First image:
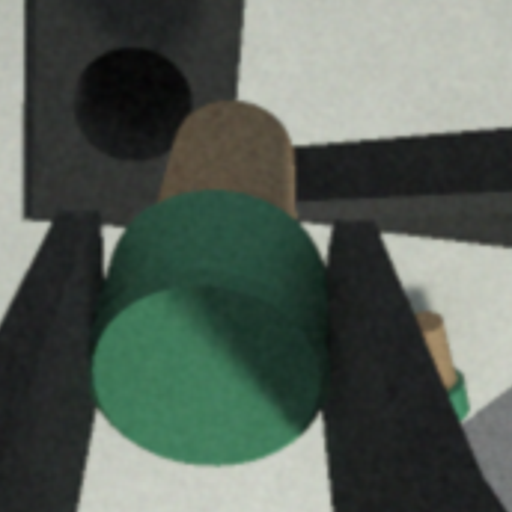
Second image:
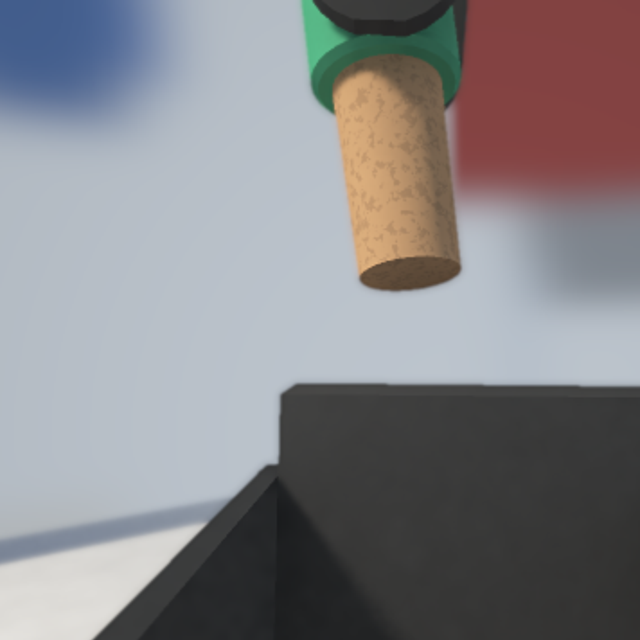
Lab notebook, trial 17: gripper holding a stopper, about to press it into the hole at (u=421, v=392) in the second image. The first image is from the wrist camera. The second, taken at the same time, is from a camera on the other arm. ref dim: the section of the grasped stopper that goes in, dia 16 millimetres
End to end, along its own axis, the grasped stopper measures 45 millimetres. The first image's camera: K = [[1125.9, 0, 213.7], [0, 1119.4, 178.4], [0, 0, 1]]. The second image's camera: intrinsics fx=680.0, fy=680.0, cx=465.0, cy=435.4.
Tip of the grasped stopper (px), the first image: (233, 154)
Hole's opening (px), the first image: (132, 105)
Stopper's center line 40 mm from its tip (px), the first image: (209, 347)
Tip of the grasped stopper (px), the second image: (410, 275)
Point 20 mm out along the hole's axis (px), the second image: (422, 272)
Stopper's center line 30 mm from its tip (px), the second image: (386, 80)
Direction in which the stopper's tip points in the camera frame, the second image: [0.13, 0.99, -0.08]
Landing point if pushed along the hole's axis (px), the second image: (409, 382)
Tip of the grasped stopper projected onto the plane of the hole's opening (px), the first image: (233, 117)
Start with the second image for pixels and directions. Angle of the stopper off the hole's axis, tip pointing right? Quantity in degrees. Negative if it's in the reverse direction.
7.7
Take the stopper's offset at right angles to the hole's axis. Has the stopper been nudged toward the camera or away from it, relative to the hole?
Toward it
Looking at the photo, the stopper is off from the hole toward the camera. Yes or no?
Yes
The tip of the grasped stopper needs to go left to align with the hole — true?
No
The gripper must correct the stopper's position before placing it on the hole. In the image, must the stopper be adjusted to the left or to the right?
To the right
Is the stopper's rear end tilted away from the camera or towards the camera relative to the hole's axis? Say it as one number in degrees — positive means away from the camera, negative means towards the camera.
3.2
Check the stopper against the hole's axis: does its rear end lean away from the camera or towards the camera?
Away
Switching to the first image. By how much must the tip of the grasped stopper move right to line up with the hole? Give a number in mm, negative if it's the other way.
-13.9
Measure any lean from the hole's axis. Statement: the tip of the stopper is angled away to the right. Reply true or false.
true
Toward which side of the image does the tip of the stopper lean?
Right
